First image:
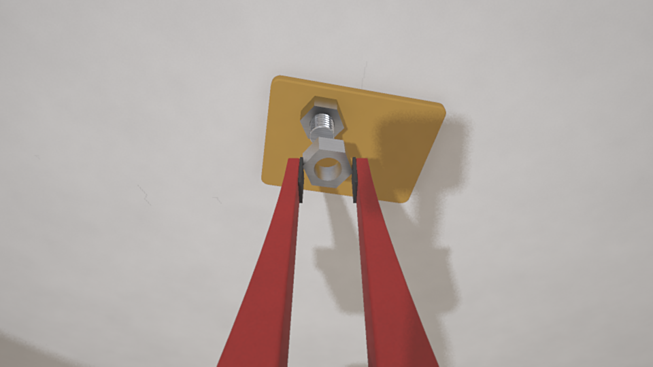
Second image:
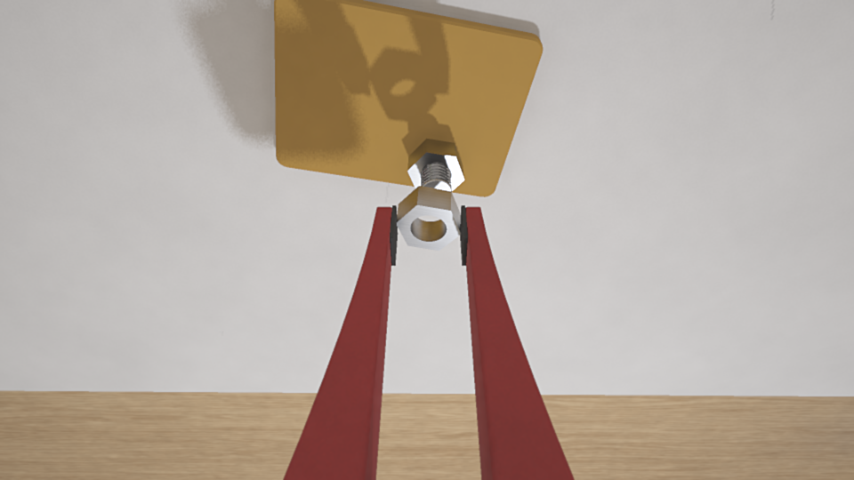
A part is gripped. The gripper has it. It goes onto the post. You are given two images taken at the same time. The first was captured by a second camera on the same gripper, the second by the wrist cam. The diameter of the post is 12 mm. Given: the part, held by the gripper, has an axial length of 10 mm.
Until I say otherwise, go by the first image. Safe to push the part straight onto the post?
No. Tilt the part's back end 2° left and 3° away from the camera, pivoting on its leading end. Move the part 2.5 mm left and 2.3 mm towards the camera. Then guide it straight on.
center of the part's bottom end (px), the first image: (327, 156)
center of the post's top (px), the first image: (321, 137)
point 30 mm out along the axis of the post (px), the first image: (321, 177)
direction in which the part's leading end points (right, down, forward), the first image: [-0.04, -0.60, 0.80]
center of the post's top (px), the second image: (436, 193)
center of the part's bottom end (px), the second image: (429, 208)
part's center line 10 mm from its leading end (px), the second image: (428, 228)
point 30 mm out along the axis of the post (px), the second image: (437, 248)
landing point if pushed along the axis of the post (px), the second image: (429, 187)
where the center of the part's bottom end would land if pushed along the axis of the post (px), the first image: (327, 141)
